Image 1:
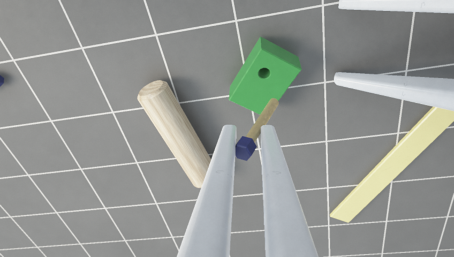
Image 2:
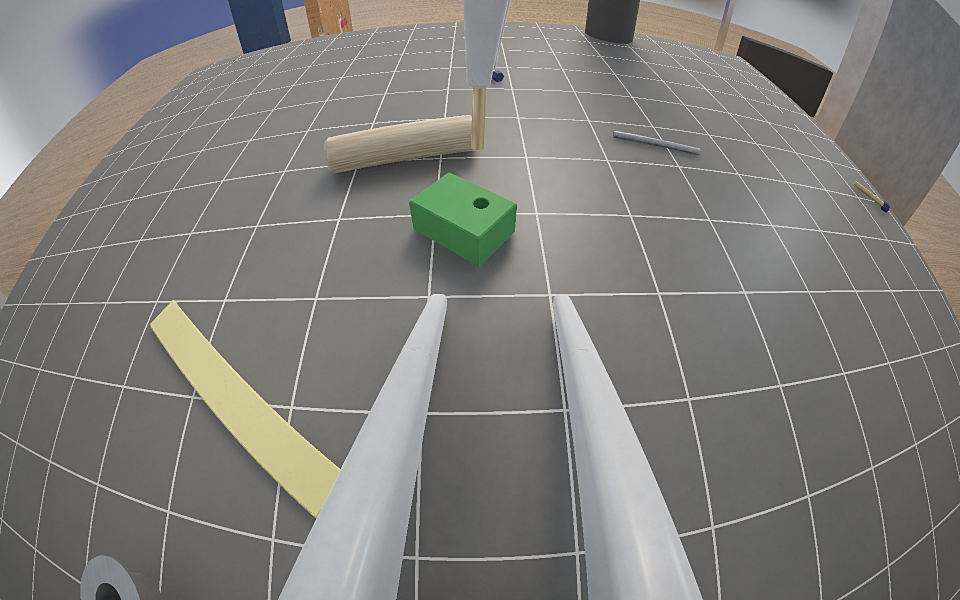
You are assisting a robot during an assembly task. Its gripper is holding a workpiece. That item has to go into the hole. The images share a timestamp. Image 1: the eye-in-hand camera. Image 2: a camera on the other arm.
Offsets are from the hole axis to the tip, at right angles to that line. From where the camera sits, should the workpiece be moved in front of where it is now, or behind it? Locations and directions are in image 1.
in front
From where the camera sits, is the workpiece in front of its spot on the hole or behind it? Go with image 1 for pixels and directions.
behind
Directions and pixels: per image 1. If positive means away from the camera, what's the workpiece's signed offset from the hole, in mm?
+1.1 mm
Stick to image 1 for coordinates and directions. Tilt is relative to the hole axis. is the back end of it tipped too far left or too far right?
left
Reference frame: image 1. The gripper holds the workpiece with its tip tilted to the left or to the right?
The tip is tilted to the right.
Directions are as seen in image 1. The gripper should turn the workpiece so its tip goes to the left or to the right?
So the tip goes to the left.
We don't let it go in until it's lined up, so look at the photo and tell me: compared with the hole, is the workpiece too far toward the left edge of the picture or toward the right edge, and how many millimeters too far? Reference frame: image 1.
Toward the right edge, 3.6 mm
